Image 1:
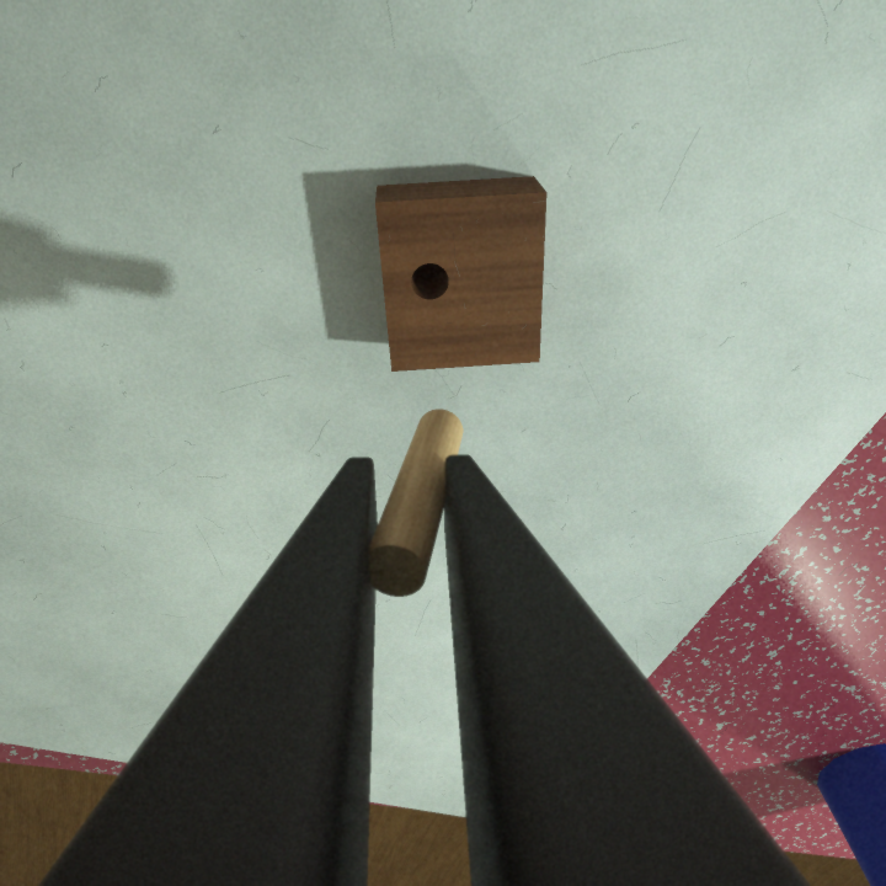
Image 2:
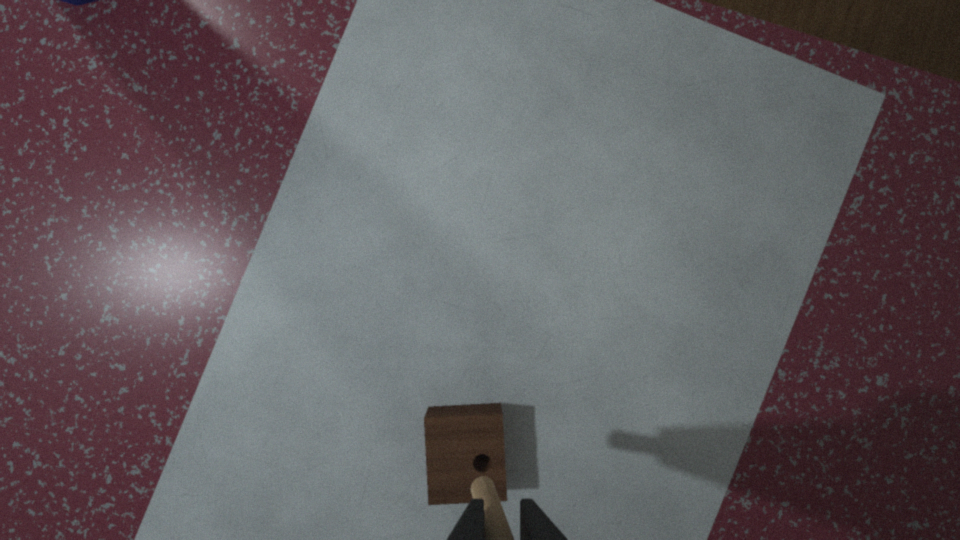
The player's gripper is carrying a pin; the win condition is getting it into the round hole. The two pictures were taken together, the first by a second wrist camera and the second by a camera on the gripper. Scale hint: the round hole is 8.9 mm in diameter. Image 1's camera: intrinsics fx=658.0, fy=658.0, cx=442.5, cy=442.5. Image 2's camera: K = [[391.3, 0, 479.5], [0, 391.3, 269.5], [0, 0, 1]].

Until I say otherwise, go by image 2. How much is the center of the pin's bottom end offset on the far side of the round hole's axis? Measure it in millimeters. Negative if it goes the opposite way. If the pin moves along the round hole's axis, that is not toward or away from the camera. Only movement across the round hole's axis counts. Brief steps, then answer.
Image 2: tip at (482, 487), round hole at (482, 463)
Image 1: tip at (440, 429), round hole at (430, 281)
Let g be the gap along the axis, d the offset away from image 2's camera, and s the offset to the right in image 2
s ≈ -0.1 mm
In image 2 it looks 8.0 mm out along the axis: 0.44 g + 0.9 d = 8.0
In image 1 it looks 27.6 mm out along the axis: 0.34 g - 0.94 d - 0.09 s = 27.6
Solving: g = 45.0 mm, d = -13.1 mm
=> -13.1

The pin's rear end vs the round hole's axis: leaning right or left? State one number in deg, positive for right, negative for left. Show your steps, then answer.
Tip at (482, 487)
20 mm back along its center line: (495, 527)
If it were straight, that would be at (482, 521)
The difference has a component of 12.4 px right
At about 3.15 px/mm, that's 12.4 / 3.15 = 3.9 mm
Its rear end leans asin(3.9 / 20) = 11° that way, so its tip points left
=> 11

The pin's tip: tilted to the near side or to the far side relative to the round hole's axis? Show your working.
If it were straight, the pin would be seen about 29° from end-on
It's seen about 36° from end-on
Its rear end leans 36 - 29 = 7° to the far side, so its tip points to the near side
=> Near side
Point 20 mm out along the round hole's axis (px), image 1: (433, 314)
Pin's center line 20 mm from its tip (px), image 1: (422, 483)
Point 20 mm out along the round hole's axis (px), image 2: (482, 485)
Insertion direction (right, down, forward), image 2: [0.00, 0.01, 1.00]
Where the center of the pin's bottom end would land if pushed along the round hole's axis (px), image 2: (481, 436)
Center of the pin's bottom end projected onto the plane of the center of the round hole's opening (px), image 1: (431, 332)

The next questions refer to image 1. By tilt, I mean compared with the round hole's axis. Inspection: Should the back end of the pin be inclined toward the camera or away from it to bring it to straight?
The back end should be inclined 7° away from the camera.

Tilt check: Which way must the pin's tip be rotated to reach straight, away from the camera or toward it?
The tip must be rotated 7° toward the camera.
